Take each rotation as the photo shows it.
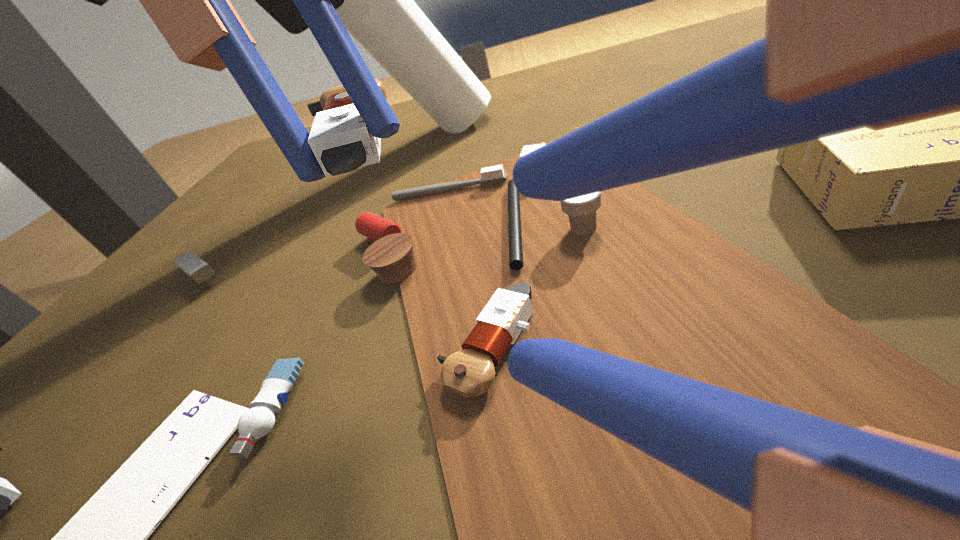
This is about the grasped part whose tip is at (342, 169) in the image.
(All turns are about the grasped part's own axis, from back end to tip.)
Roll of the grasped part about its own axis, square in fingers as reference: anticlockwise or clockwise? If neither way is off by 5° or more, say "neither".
clockwise

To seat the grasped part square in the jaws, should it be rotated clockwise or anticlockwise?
anticlockwise

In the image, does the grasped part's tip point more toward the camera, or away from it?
toward
